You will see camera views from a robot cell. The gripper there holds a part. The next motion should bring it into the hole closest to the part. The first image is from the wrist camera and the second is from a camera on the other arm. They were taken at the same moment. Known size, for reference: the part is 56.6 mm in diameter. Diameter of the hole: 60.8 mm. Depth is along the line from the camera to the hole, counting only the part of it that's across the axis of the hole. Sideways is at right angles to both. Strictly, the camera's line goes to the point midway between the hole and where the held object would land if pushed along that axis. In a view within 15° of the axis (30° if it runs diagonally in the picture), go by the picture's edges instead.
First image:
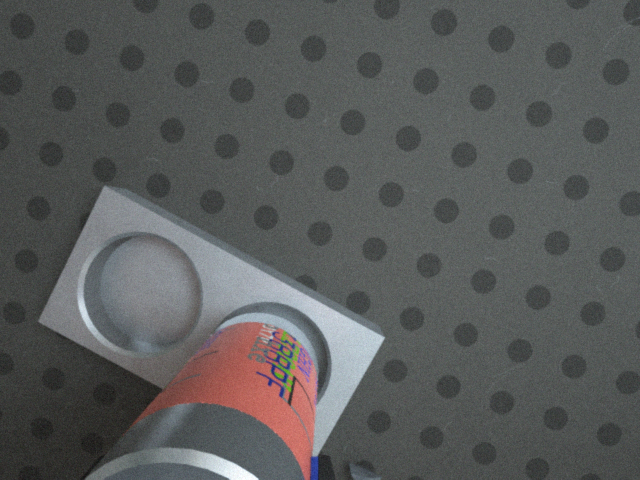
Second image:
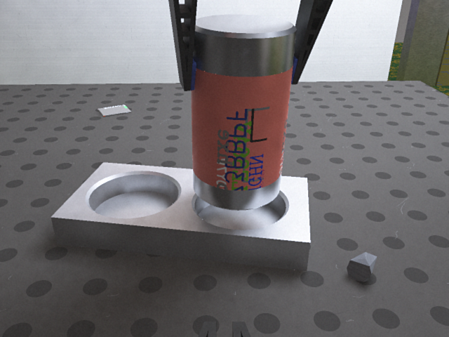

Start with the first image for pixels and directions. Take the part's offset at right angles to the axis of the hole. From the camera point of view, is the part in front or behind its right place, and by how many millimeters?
In front, 0.8 mm
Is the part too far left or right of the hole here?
left
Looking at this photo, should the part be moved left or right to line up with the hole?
It should be moved right.
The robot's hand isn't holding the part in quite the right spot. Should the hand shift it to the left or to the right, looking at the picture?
It should shift it to the right.
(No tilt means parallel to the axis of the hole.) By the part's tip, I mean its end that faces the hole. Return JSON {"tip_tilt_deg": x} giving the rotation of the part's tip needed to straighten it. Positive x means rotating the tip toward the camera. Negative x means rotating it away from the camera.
{"tip_tilt_deg": -3}
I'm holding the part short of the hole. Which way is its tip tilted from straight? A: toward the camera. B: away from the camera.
A
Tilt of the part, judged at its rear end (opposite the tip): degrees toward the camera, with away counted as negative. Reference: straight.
-3°
